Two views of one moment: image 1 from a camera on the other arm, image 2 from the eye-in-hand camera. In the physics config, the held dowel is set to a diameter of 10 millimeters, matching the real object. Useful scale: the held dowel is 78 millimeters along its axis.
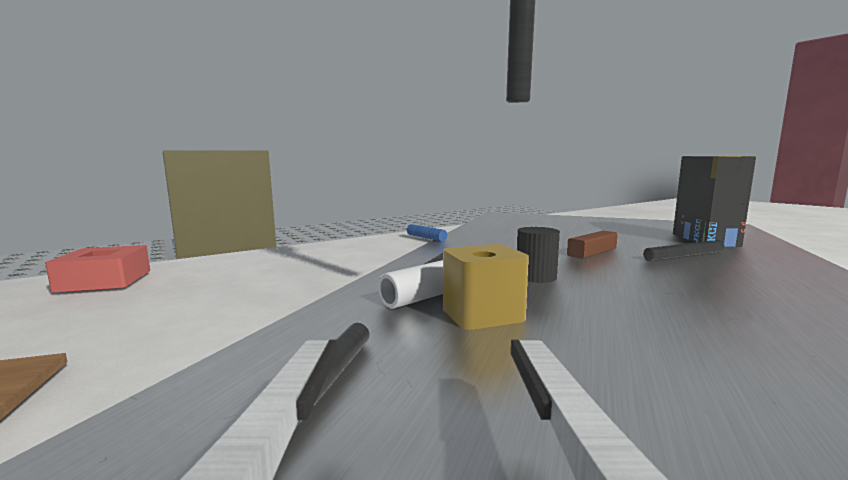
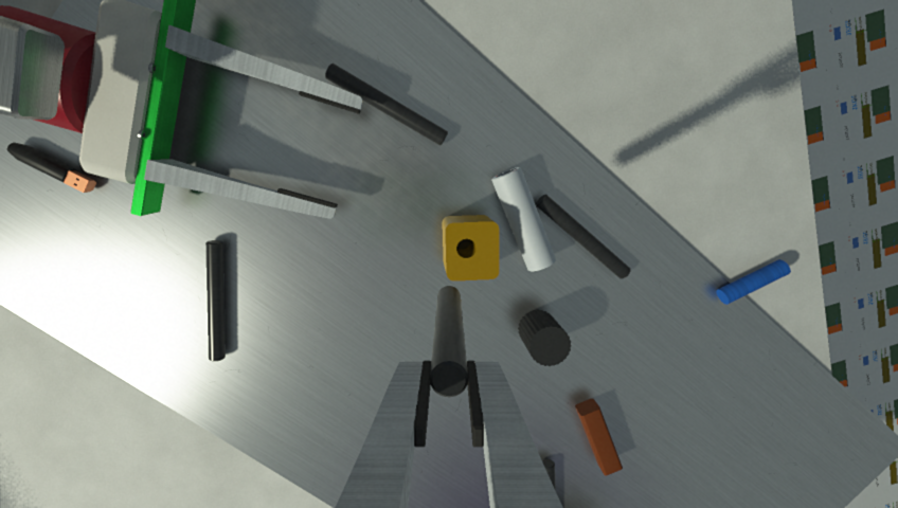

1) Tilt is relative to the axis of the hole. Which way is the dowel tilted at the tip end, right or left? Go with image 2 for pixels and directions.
Right
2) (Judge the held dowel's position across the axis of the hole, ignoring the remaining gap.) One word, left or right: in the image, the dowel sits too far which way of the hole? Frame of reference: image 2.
left
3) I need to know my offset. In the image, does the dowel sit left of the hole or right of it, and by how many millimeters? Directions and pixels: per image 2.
Left of it, 15 mm
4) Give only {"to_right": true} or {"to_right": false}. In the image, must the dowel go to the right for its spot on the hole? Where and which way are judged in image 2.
{"to_right": true}
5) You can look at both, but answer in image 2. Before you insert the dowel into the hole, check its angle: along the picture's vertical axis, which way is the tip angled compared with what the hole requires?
Down
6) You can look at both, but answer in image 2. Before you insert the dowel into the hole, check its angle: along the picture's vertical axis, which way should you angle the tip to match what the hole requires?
Up
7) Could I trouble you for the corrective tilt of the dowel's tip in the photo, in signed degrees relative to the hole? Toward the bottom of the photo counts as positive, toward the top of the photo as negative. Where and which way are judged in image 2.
-2°
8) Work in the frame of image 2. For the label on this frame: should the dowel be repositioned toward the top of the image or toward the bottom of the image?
Top
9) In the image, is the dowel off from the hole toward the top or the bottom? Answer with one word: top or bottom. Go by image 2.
bottom
